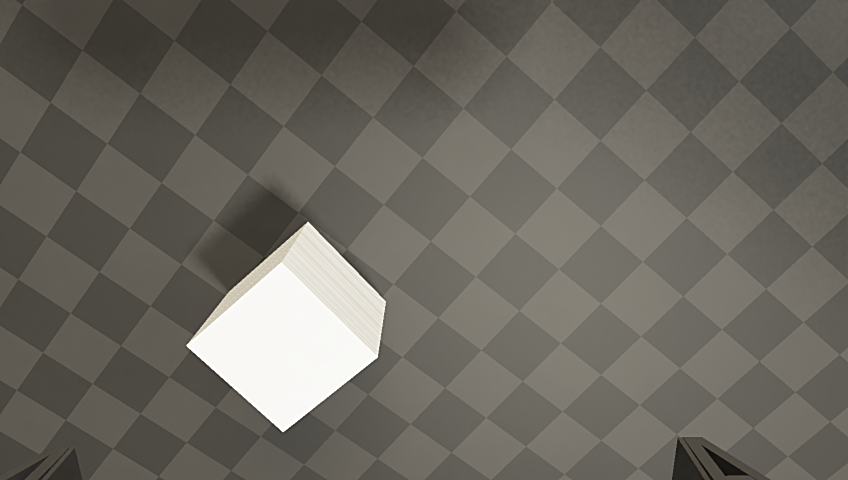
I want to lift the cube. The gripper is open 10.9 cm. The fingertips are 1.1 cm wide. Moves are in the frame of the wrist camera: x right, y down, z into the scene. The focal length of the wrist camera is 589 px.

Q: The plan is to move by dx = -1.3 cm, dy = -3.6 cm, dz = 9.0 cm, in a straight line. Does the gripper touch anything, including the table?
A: No.
